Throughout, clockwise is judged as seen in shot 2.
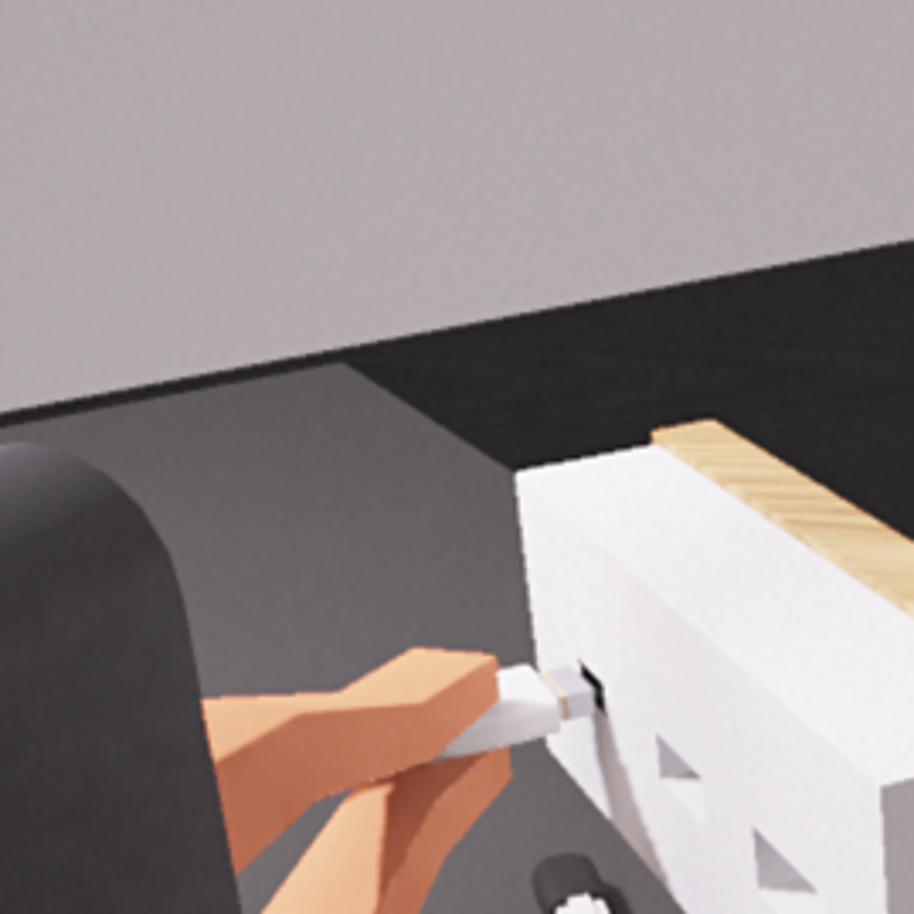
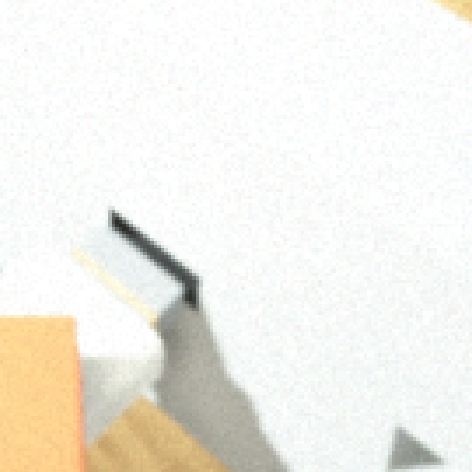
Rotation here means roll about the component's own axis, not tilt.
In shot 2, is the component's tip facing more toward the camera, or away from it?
Away

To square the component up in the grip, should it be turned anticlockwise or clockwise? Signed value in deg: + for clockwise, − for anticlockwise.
0.0
